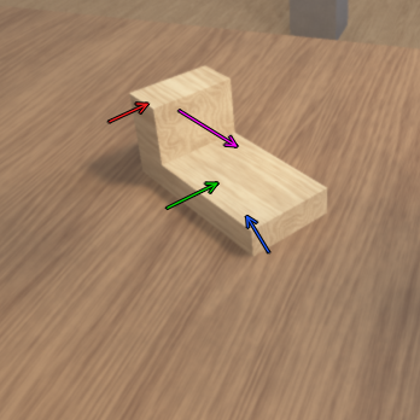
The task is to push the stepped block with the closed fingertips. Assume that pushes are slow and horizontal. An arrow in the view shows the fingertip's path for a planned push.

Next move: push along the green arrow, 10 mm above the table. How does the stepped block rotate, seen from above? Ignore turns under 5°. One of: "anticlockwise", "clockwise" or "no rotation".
anticlockwise
